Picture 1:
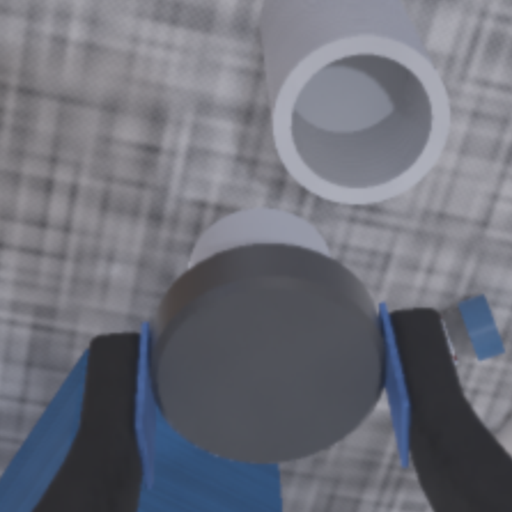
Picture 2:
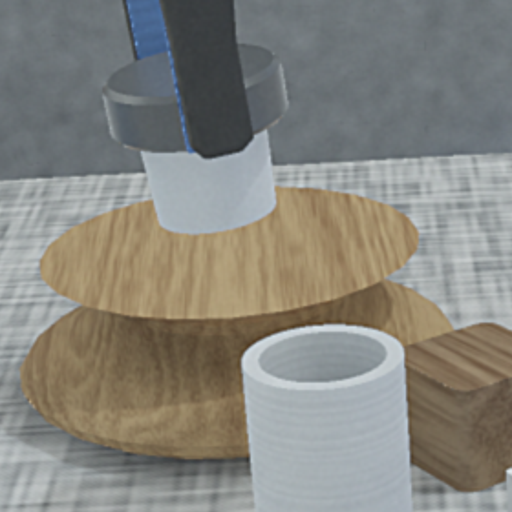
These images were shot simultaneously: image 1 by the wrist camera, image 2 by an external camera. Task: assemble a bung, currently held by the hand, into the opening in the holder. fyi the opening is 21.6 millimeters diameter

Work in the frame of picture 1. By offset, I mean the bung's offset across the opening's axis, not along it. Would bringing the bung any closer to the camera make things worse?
No
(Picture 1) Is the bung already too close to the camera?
No
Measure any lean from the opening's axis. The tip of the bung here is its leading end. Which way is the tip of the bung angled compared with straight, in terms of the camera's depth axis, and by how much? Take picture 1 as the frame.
Toward the camera, 5°
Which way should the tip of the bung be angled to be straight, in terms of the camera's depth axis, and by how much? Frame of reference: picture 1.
Away from the camera, 5°
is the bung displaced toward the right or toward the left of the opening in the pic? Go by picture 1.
toward the left
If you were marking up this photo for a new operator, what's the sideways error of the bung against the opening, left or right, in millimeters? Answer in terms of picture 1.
Left, 18.4 mm
